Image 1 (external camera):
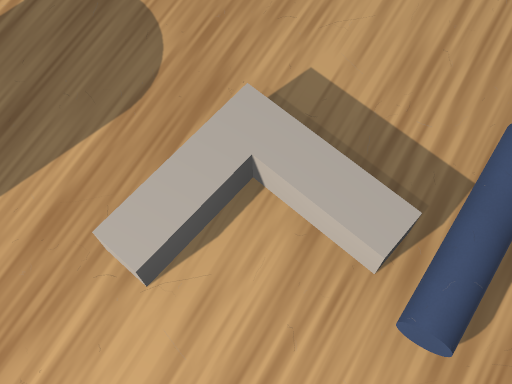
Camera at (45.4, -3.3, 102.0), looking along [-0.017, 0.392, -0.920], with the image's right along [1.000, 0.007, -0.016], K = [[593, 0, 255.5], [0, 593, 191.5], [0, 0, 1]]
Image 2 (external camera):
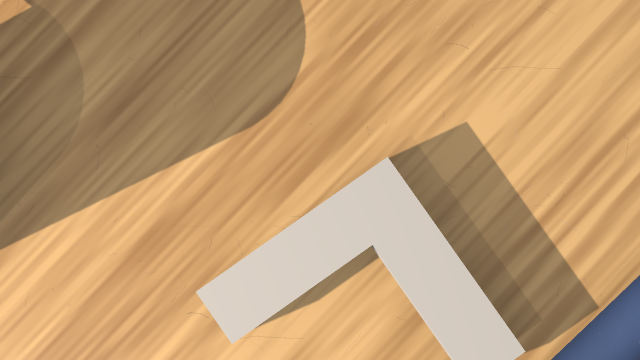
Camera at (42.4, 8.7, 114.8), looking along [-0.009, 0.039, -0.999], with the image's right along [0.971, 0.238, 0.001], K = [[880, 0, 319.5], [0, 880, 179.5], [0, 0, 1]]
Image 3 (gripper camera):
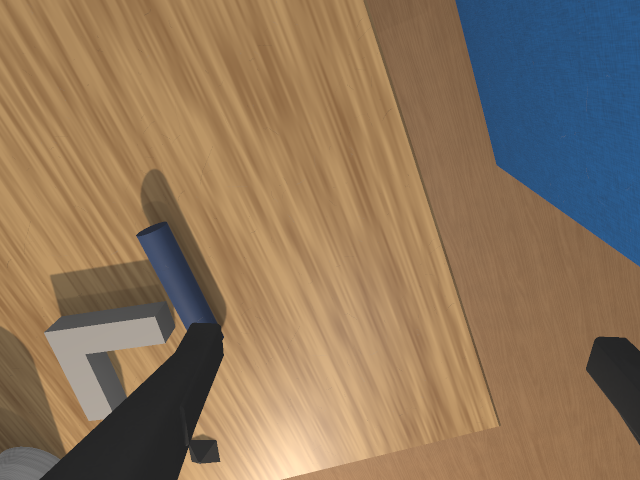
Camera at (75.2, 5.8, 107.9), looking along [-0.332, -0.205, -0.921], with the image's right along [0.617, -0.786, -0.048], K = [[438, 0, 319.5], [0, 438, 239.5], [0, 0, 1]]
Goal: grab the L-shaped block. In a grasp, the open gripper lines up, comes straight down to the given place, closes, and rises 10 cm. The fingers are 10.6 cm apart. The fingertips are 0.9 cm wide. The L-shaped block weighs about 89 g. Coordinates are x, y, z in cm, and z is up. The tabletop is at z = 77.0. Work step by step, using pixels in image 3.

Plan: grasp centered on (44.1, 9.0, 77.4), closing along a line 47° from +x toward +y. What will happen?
Open fingertips: (60, 285) and (104, 387)
Their height above the table: 0.4 cm
Way in: a finger hits the L-shaped block at (88, 404).
Answer: A finger hits the L-shaped block on the way in.
